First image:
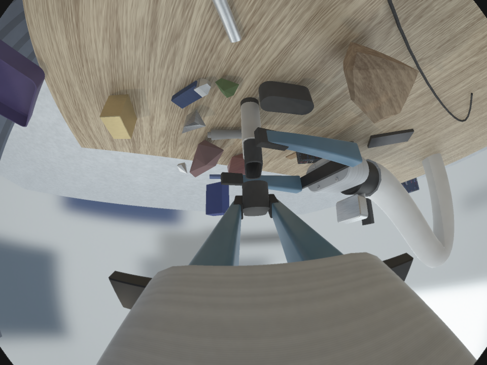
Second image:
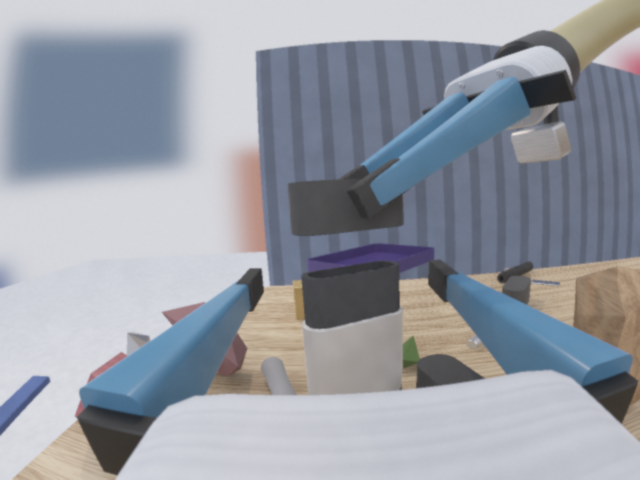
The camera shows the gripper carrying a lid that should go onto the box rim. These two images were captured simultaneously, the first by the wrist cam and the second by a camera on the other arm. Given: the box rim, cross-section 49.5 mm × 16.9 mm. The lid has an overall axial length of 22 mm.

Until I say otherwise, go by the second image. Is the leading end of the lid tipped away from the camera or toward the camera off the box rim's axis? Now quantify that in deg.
0°
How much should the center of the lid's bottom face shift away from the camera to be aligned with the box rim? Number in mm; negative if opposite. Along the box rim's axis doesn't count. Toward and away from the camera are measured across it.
0.0
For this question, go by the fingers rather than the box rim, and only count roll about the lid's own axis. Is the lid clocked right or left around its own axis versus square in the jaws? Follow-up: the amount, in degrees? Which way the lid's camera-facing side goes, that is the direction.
0°
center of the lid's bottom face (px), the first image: [254, 189]
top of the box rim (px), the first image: [253, 171]
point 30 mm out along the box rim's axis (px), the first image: [255, 200]
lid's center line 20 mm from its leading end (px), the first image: [255, 209]
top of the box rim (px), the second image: [352, 269]
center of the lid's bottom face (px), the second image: [350, 228]
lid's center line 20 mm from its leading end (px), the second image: [347, 185]
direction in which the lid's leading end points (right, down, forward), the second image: [0.06, 0.99, 0.14]
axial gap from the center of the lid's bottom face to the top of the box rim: 19.0 mm
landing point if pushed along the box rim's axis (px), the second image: [352, 269]
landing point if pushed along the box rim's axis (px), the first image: [253, 171]
